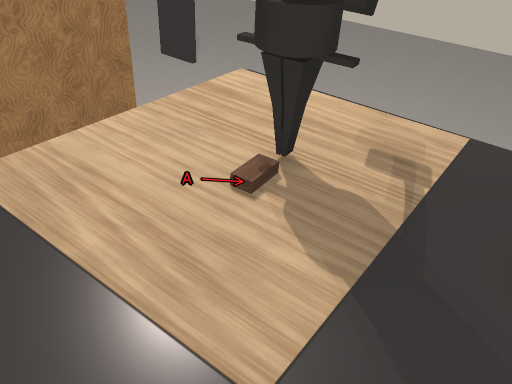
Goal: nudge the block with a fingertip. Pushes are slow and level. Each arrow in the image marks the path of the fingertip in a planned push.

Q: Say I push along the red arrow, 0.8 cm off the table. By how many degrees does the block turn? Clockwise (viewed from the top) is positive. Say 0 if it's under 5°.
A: -24
